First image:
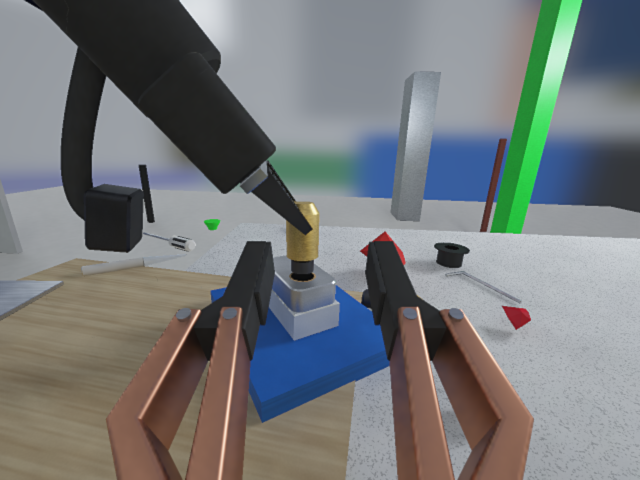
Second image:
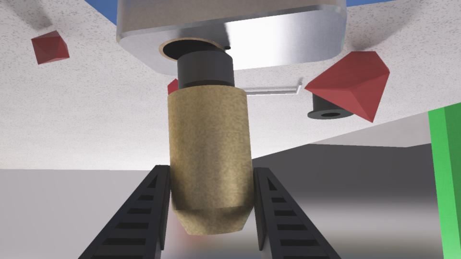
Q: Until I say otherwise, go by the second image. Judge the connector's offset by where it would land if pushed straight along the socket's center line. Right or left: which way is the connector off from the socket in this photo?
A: It's off to the right.
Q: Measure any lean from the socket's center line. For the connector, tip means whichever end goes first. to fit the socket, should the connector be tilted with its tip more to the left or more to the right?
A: right
